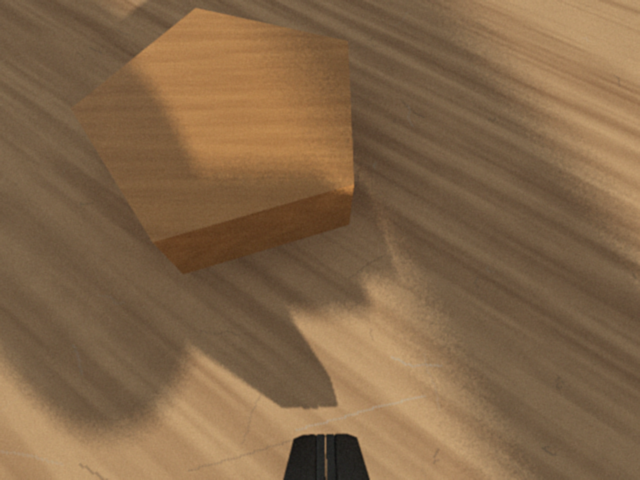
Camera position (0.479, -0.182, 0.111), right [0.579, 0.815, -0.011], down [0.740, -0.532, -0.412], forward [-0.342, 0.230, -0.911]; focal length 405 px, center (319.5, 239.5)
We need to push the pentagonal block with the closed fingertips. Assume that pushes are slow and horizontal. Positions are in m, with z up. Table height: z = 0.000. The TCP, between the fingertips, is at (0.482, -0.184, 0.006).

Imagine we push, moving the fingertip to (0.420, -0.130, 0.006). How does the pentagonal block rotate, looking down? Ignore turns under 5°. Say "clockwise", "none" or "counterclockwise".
counterclockwise

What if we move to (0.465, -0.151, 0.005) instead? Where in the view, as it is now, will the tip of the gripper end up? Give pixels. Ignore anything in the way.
(387, 304)

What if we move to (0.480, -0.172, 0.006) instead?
(360, 399)

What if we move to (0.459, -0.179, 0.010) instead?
(284, 344)
